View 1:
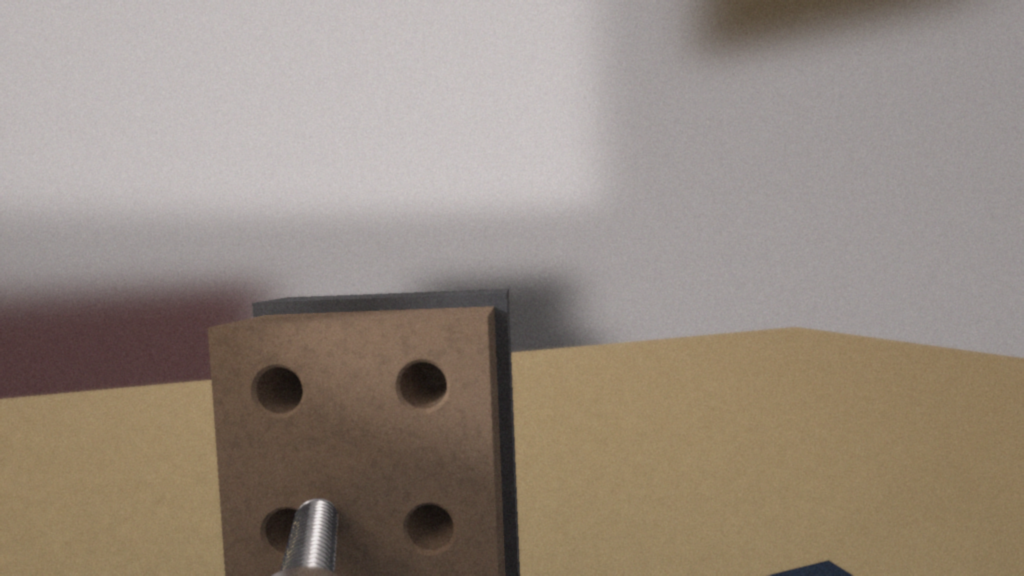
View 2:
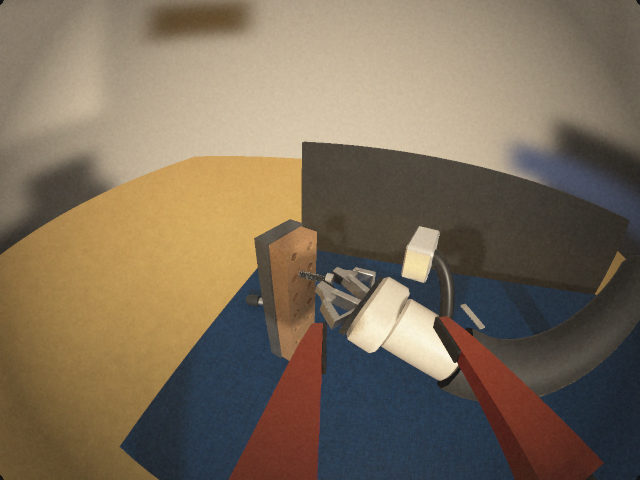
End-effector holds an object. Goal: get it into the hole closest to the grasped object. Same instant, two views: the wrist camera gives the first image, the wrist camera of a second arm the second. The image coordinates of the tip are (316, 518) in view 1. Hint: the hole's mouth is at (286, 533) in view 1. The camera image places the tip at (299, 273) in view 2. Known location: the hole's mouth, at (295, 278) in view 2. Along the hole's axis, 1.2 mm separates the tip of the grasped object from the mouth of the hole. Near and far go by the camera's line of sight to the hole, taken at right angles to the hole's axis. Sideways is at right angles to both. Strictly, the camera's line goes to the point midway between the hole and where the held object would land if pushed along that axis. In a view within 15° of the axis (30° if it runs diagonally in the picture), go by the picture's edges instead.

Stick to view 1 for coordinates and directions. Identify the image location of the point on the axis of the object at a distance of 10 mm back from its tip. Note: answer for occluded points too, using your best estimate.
(311, 546)

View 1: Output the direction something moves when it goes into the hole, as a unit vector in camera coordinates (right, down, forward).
[0.02, -0.05, 1.00]

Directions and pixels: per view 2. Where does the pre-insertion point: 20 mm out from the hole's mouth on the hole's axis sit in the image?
(310, 285)

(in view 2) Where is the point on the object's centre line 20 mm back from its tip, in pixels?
(317, 277)

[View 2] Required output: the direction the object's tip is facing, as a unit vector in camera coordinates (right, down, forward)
[-0.96, -0.18, 0.23]

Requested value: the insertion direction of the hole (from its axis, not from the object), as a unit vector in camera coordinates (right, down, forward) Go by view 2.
[-0.83, -0.30, 0.47]

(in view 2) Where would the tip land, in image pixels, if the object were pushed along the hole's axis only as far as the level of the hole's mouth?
(298, 273)

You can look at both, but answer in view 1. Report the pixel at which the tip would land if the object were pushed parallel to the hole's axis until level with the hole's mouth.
(318, 515)

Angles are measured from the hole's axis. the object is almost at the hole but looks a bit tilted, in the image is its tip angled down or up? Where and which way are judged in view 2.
its tip is angled down.

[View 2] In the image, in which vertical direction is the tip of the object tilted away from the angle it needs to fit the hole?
Down

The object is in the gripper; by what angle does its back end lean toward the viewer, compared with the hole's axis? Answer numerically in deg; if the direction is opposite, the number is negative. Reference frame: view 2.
-13

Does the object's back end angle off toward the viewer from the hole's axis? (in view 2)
no

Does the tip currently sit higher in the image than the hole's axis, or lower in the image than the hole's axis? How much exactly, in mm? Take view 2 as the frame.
7 mm higher

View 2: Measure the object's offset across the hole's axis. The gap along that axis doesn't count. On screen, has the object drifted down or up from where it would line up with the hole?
Up

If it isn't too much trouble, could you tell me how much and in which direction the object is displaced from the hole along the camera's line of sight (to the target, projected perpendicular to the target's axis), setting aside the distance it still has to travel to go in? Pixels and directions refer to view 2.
2 mm away from the camera

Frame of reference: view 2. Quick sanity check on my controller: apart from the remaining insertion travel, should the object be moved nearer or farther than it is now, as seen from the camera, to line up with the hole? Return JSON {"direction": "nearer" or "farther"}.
{"direction": "nearer"}
